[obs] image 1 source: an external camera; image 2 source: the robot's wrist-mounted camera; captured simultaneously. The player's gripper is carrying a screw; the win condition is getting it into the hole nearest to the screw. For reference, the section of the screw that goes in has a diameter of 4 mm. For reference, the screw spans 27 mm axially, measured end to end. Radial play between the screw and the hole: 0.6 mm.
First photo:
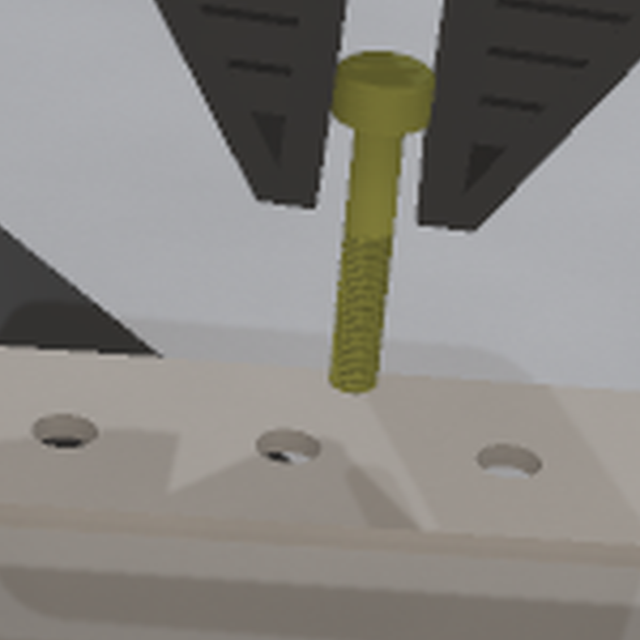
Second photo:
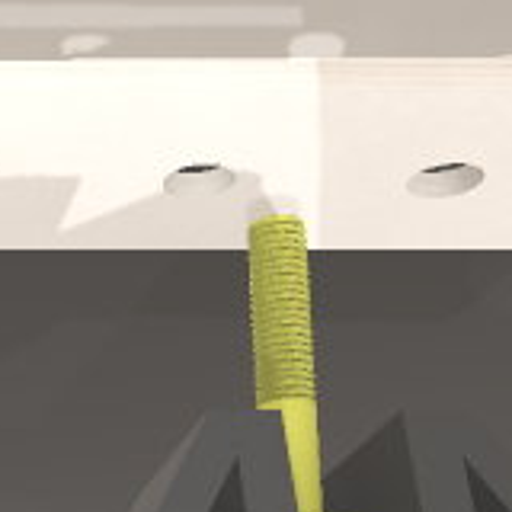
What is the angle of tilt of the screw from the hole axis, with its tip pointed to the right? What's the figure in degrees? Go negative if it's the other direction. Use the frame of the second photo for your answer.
0.0

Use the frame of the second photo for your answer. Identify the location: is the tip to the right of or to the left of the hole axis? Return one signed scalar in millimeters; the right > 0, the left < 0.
5.1

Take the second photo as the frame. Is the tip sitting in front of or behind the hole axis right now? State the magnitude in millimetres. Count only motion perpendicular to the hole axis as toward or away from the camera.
in front, 1.2 mm

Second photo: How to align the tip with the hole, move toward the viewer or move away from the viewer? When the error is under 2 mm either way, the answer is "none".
none
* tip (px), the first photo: [352, 382]
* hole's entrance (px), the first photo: [288, 446]
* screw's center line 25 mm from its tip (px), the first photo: [383, 94]
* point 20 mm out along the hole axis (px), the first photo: [310, 219]
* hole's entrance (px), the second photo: [198, 181]
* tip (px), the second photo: [276, 226]
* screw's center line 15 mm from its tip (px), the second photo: [286, 425]
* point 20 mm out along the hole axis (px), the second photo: [209, 438]
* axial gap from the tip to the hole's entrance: 4.8 mm
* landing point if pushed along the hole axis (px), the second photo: [272, 165]
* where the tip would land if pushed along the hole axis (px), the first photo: [347, 434]
